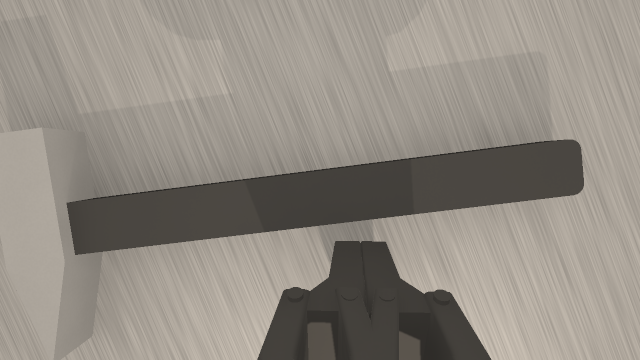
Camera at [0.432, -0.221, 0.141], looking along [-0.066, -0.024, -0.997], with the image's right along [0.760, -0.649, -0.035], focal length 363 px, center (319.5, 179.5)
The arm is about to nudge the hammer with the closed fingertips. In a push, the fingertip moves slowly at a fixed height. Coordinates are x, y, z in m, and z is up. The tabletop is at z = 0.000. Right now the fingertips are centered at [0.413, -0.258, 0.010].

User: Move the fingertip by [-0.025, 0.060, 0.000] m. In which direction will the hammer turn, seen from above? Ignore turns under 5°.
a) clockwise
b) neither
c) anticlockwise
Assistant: c
